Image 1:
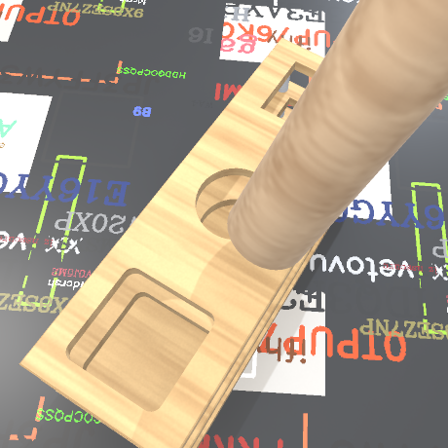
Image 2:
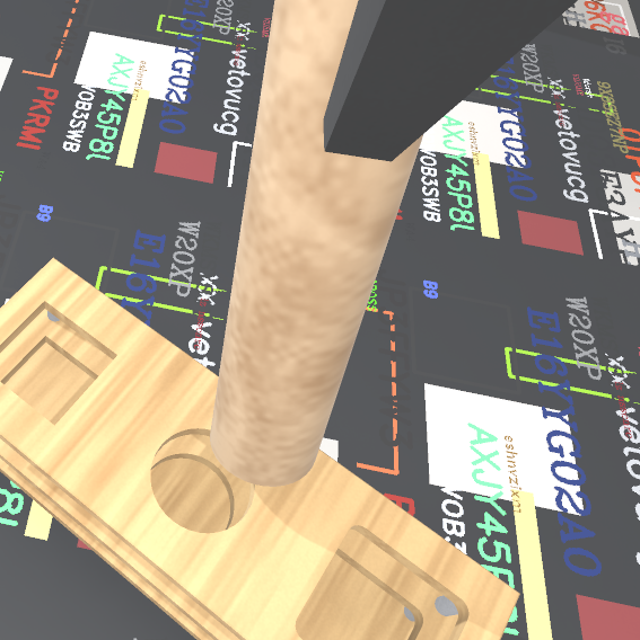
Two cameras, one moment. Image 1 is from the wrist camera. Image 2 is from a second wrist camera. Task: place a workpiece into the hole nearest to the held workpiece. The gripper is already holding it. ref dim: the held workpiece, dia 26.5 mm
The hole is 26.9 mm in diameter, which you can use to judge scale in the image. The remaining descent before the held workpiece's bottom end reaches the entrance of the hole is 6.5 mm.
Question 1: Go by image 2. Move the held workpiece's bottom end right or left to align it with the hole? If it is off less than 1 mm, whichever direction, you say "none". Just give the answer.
Left
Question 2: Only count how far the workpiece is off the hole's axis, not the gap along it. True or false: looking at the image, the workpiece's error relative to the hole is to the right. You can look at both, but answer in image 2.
True
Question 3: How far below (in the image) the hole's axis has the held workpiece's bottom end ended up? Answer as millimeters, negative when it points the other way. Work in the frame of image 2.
-8
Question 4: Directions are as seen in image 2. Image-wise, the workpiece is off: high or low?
High
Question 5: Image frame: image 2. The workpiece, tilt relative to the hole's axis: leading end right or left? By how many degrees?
Right, 4 degrees
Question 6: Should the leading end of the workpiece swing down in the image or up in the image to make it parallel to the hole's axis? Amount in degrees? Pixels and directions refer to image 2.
Up, 19 degrees
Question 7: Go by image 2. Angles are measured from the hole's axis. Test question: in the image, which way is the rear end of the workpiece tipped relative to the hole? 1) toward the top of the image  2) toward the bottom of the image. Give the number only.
1
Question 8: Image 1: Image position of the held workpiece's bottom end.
(267,231)
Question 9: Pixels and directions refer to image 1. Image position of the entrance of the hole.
(236,202)
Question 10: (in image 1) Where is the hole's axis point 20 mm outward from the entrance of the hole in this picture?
(237,171)
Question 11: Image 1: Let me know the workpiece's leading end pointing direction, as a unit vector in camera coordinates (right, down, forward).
[-0.37, 0.56, 0.74]
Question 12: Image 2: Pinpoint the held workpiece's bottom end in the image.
(262,441)
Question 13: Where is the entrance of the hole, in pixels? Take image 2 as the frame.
(202,478)
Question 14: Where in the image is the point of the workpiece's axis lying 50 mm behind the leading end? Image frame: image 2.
(298,289)
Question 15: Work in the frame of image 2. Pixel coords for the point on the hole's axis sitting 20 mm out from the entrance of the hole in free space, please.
(220,455)
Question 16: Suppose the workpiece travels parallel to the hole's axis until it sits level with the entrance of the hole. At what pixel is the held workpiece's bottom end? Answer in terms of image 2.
(255,449)
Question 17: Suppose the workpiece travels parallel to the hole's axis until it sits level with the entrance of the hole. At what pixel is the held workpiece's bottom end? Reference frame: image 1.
(266,240)
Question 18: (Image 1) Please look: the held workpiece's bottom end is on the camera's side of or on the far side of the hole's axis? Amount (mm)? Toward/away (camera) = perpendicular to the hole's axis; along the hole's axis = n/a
Camera's side, 13 mm
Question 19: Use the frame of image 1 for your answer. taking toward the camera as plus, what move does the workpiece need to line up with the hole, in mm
-13 mm
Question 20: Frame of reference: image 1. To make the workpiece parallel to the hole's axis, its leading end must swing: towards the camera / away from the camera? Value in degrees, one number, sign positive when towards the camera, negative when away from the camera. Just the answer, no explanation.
-9
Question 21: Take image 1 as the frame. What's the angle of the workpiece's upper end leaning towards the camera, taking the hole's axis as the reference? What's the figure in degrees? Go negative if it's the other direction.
-9
